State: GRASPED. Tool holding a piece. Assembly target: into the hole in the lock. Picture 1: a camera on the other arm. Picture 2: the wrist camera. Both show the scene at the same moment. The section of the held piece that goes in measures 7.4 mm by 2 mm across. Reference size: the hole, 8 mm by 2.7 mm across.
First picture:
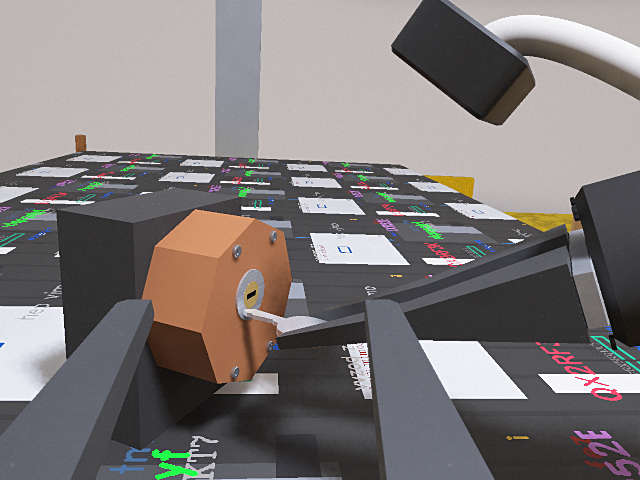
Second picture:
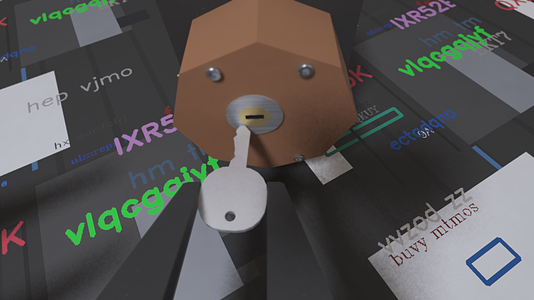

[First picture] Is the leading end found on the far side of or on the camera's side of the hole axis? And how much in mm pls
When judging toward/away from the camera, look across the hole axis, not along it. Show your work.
The first picture: leading end at (244, 311), hole at (251, 294)
The second picture: leading end at (242, 127), hole at (254, 116)
Let g be the gap along the axis, d the offset away from the first picture's camera, and s the offset downward in the first picture
s ≈ 8.3 mm
In the first picture it looks -1.2 mm out along the axis: 0.88 g + 0.48 d - 0.01 s = -1.2
In the second picture it looks -5.2 mm across the axis (right is positive): 0.95 d - 0.31 s = -5.2
Solving: g = 0.2 mm, d = -2.8 mm
Answer: 2.8 mm to the camera's side
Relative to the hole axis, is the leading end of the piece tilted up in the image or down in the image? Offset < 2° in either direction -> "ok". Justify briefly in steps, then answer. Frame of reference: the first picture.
Leading end at (244, 311)
20 mm back along its center line: (281, 322)
If it were straight, that would be at (282, 320)
The difference has a component of 2.6 px down in the image
At about 2.24 px/mm, that's 2.6 / 2.24 = 1.2 mm
Its back end leans asin(1.2 / 20) = 3° that way, so its leading end points up in the image
Answer: Up
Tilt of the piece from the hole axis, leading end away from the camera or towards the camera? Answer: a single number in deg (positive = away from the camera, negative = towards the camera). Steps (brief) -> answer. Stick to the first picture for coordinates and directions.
Leading end at (244, 311)
20 mm back along its center line: (281, 322)
If it were straight, that would be at (282, 320)
The difference has a component of 0.9 px towards the camera
At about 0.93 px/mm, that's 0.9 / 0.93 = 1.0 mm
Its back end leans asin(1.0 / 20) = 3° that way, so its leading end points away from the camera
Answer: +3
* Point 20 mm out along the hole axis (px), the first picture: (288, 302)
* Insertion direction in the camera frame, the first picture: [-0.91, -0.15, 0.39]
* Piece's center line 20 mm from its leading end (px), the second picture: (237, 166)
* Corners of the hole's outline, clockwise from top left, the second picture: (245, 115), (263, 114), (264, 118), (245, 119)
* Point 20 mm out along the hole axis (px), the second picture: (253, 156)
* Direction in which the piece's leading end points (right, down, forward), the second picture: [0.07, -0.85, 0.52]
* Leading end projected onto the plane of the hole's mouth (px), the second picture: (242, 126)
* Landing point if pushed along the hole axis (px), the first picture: (244, 311)
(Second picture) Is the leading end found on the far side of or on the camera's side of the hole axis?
Far side
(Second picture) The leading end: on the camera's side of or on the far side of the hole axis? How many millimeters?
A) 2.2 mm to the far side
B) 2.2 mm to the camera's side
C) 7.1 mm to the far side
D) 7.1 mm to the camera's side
C
